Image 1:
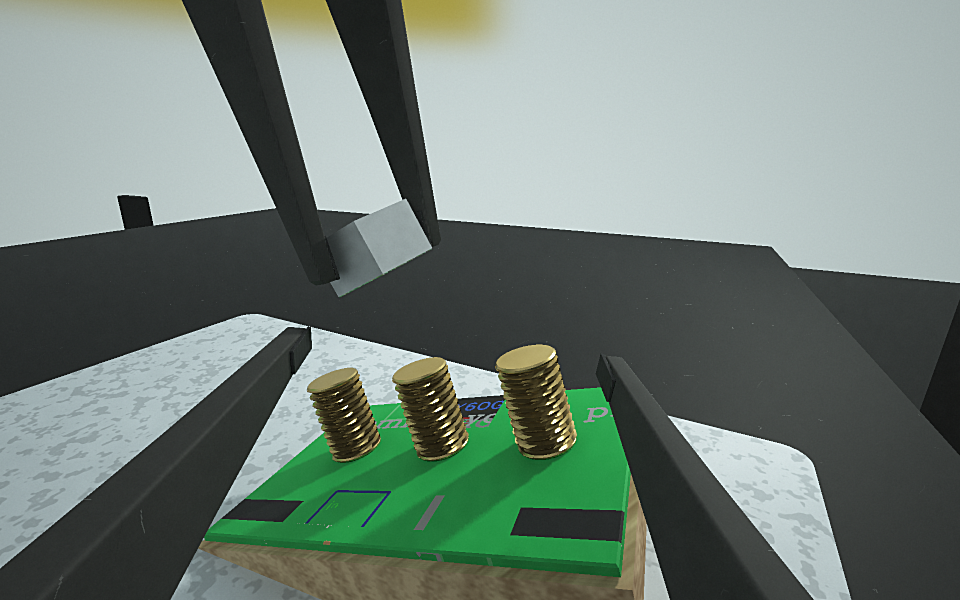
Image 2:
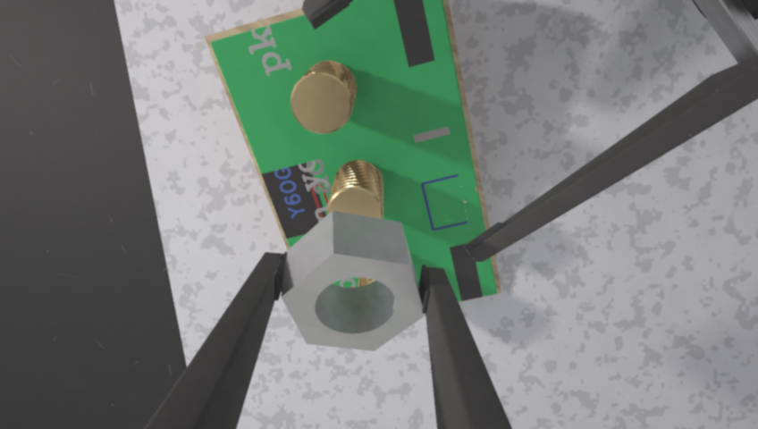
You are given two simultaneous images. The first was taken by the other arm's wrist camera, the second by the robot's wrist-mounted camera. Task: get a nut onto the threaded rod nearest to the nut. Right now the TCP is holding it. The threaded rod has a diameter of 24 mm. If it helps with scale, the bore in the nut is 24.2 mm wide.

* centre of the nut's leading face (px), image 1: (388, 271)
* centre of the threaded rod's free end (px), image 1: (418, 368)
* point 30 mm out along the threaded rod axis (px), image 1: (397, 299)
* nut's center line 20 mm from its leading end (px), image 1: (363, 225)
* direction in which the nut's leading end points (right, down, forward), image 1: [0.46, 0.88, 0.15]
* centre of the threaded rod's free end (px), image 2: (354, 213)
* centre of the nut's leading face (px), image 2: (352, 261)
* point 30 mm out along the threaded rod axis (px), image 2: (350, 247)
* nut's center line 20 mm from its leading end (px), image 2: (355, 305)
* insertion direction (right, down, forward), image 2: [0.00, -0.42, 0.91]
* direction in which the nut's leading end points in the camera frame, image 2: [-0.09, -0.59, 0.80]
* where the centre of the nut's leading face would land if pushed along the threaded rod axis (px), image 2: (357, 210)
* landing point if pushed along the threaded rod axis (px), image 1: (419, 369)
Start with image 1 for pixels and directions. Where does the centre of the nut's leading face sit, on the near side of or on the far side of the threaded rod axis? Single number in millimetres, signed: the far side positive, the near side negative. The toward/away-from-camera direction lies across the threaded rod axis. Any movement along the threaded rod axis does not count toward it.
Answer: -1.9
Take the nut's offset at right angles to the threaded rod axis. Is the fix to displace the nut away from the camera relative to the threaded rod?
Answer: Yes
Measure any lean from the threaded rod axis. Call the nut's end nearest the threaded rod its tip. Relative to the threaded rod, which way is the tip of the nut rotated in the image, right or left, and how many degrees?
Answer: Right, 11 degrees
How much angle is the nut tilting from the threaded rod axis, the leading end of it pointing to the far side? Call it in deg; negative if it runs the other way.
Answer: -5
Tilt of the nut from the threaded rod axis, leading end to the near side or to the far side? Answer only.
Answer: near side
